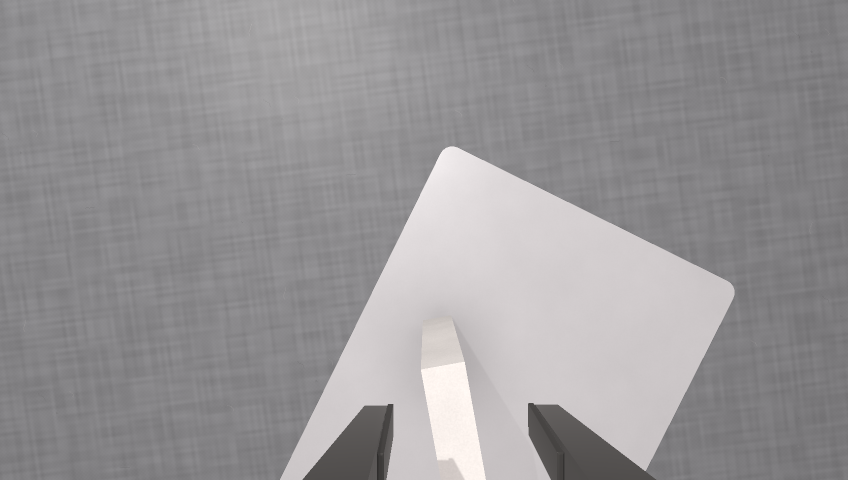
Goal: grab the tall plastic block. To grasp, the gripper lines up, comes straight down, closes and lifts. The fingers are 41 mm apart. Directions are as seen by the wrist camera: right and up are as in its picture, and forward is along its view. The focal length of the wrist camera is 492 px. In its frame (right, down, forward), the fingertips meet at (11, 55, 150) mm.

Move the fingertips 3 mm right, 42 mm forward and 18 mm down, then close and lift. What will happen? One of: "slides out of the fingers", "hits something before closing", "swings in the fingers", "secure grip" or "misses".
misses

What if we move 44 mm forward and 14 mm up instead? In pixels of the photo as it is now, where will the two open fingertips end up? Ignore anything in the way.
(400, 344) and (504, 344)

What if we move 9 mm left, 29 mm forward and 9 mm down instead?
(374, 415) and (486, 414)
